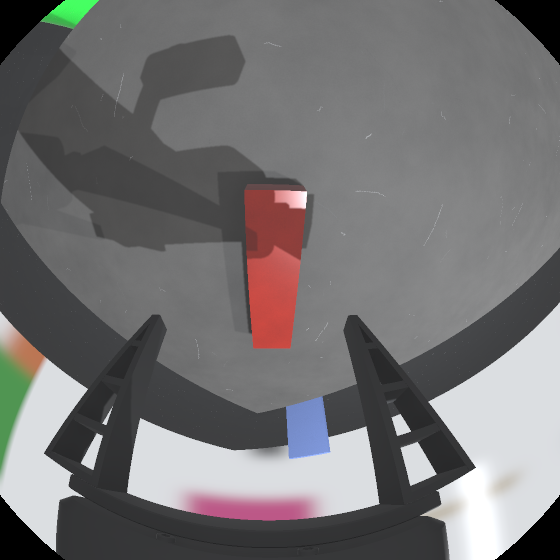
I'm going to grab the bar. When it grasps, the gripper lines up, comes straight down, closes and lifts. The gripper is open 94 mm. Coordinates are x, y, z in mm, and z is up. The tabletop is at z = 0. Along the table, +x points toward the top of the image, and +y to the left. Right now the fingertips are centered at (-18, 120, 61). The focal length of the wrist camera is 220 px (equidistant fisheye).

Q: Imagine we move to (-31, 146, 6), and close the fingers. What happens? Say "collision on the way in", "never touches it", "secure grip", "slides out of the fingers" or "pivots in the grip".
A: collision on the way in

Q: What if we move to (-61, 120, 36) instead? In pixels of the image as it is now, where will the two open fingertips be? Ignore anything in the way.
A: (195, 338) and (325, 338)

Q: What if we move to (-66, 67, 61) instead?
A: (267, 373) and (398, 362)

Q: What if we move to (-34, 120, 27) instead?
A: (188, 301) and (328, 301)

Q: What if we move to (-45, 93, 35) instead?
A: (226, 322) and (364, 319)

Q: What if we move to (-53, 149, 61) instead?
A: (147, 356) and (287, 363)

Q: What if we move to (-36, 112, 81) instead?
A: (178, 376) and (360, 375)

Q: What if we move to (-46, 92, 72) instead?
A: (220, 371) and (382, 364)
